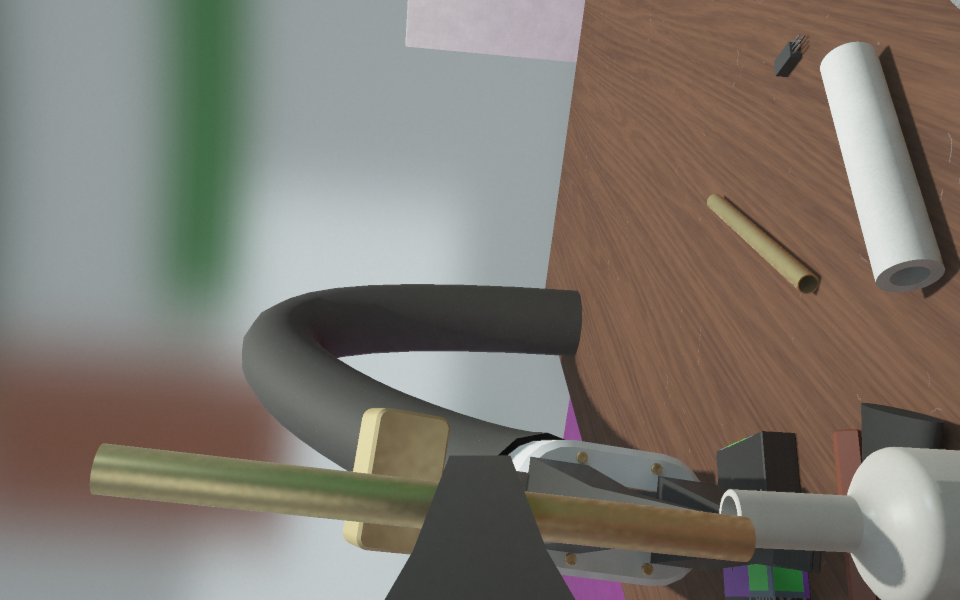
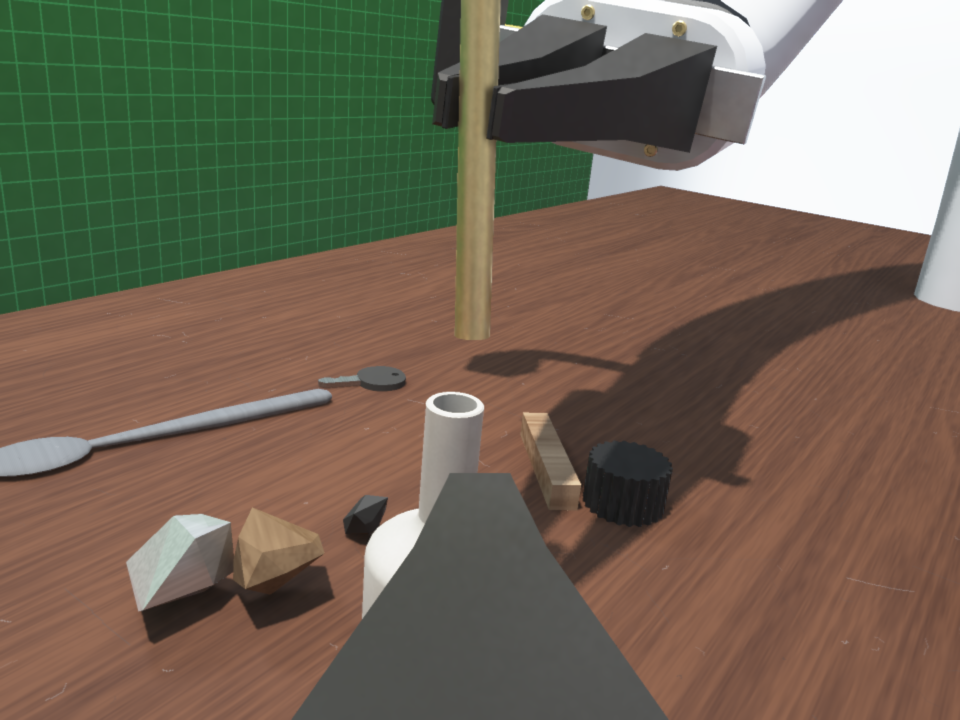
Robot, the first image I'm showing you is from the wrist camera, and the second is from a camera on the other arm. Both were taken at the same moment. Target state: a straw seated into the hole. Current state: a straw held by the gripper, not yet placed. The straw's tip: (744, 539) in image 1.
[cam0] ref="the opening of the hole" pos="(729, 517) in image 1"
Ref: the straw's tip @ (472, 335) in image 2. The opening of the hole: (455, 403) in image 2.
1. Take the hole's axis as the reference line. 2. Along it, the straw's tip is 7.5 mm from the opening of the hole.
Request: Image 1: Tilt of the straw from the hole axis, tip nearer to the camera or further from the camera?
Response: further
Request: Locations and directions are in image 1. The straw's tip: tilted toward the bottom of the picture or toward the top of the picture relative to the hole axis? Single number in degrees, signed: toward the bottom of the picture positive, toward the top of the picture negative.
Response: 3
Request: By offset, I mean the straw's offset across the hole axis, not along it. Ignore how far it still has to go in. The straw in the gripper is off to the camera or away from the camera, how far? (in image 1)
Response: To the camera, 27.1 mm.
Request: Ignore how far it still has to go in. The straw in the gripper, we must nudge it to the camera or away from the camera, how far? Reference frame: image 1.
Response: Away from the camera, 27.1 mm.
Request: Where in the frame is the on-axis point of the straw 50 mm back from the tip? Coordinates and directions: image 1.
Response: (519, 514)
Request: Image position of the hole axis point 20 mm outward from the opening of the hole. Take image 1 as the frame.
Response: (650, 513)
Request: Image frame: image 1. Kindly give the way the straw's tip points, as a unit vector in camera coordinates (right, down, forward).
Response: [0.97, 0.15, 0.16]
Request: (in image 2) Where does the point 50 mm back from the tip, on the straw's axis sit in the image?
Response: (477, 141)
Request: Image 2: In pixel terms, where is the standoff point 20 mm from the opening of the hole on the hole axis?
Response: (462, 324)
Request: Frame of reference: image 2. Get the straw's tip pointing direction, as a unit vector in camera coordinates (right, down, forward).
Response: [-0.03, 0.96, 0.27]
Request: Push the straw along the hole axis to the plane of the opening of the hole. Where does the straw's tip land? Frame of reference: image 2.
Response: (469, 362)
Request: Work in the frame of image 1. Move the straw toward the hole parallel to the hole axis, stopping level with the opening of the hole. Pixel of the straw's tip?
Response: (778, 540)
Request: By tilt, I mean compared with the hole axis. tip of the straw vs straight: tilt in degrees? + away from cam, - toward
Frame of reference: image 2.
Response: -6°
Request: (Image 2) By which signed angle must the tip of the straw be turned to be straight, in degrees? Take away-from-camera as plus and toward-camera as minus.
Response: +6°
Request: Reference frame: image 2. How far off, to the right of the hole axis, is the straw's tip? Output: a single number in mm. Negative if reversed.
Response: 2.8
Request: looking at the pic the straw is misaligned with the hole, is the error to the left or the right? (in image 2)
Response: to the right
